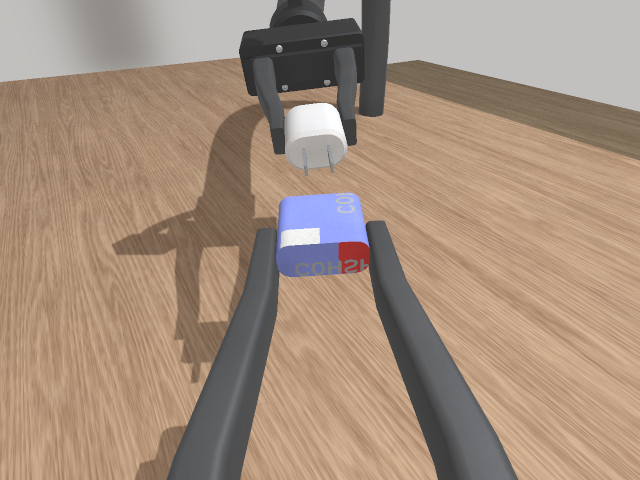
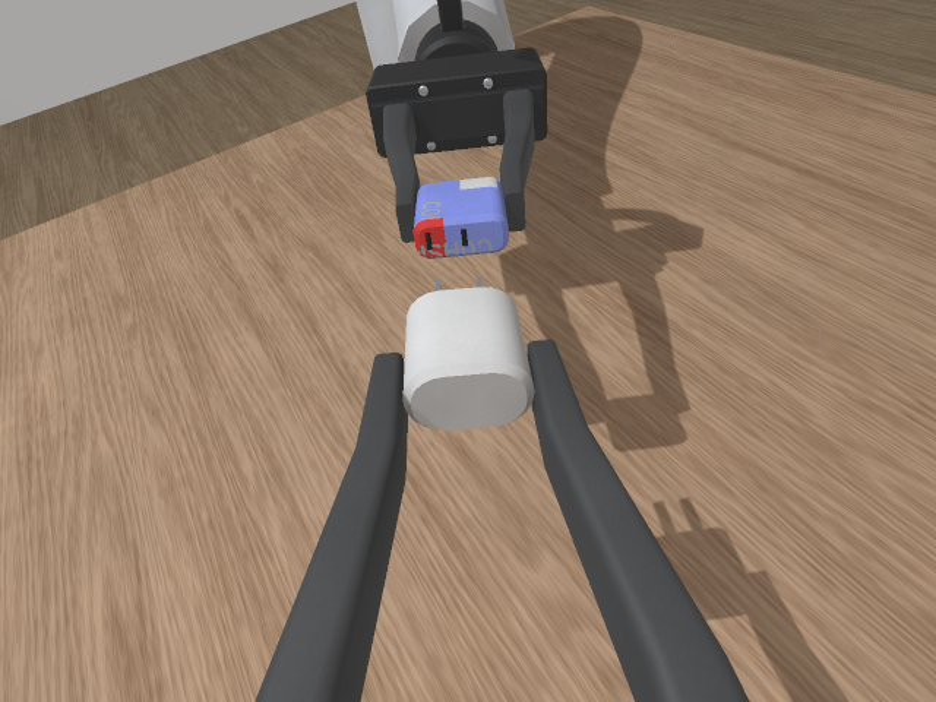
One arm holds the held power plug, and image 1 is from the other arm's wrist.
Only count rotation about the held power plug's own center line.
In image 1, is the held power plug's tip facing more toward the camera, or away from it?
toward
